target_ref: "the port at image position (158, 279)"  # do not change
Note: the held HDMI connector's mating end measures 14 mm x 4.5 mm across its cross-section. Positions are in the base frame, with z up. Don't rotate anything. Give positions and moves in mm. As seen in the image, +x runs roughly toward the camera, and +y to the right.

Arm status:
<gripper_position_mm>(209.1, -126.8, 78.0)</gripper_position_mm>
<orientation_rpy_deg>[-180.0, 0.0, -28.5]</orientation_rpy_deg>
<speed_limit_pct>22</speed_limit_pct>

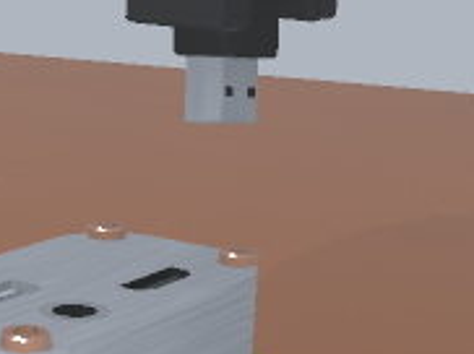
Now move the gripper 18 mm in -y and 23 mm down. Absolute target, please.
(209.1, -144.8, 55.0)
